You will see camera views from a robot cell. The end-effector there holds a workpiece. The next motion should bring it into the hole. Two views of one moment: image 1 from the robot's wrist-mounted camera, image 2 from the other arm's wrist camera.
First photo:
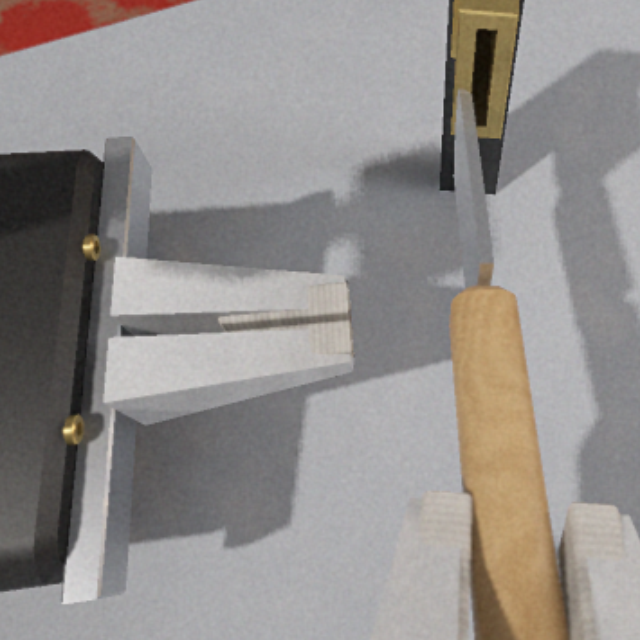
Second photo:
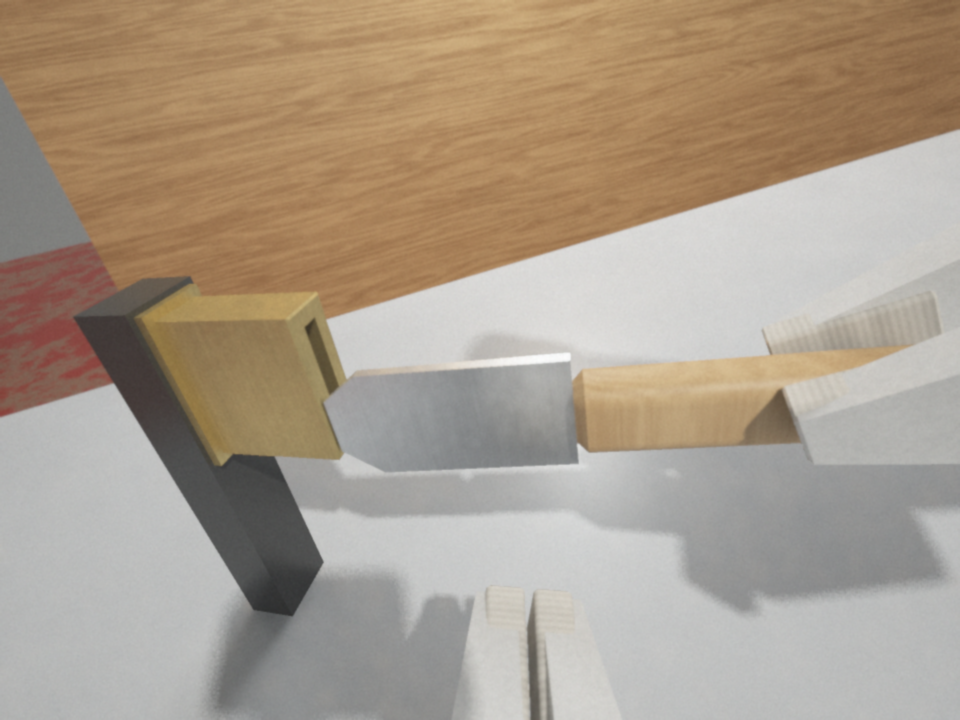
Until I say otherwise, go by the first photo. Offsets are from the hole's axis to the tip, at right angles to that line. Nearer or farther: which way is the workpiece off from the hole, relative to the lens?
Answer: Farther
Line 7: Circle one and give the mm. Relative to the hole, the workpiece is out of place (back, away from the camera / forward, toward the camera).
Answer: Back, away from the camera, 8.6 mm
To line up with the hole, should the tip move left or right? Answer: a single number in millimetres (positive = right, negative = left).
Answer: 4.3
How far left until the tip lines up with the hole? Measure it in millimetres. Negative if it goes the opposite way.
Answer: -4.3
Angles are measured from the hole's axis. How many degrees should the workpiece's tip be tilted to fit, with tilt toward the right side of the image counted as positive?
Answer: 8°
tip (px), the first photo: x=459, y=111
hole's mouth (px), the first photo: x=481, y=81
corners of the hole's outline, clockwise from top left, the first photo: x=476, y=28, x=497, y=30, x=486, y=127, x=467, y=125
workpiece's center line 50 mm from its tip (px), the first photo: x=482, y=314
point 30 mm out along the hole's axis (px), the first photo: x=474, y=192
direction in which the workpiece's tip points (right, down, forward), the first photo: [-0.08, -0.78, 0.62]
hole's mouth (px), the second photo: x=330, y=379
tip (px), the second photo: x=334, y=426
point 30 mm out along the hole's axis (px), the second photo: x=473, y=381
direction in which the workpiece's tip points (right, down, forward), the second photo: [-0.98, 0.08, 0.18]
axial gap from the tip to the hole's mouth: 0.3 mm
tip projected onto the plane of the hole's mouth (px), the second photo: x=333, y=426
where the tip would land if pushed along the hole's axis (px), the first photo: x=459, y=110
